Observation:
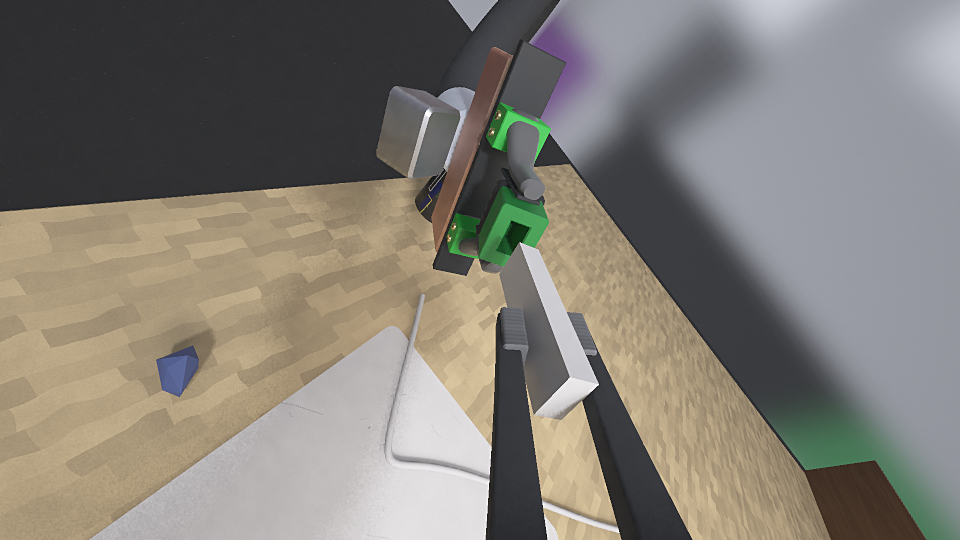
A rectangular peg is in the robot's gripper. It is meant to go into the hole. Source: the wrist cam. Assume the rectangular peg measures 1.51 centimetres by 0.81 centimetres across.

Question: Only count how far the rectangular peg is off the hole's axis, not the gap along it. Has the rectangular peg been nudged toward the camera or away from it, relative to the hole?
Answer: Toward it
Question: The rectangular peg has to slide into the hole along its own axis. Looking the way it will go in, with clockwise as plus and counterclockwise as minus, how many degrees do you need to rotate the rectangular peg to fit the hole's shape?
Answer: -4°
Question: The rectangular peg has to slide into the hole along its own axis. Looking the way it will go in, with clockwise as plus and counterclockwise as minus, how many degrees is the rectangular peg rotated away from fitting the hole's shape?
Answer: +4°
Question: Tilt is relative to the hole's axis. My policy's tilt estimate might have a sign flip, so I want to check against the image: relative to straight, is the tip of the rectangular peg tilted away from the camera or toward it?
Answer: The tip is tilted toward the camera.
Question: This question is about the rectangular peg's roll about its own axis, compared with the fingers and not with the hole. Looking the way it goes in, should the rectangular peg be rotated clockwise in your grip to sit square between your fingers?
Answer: No
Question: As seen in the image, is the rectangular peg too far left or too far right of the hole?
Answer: Too far right
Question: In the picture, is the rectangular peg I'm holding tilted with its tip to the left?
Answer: Yes
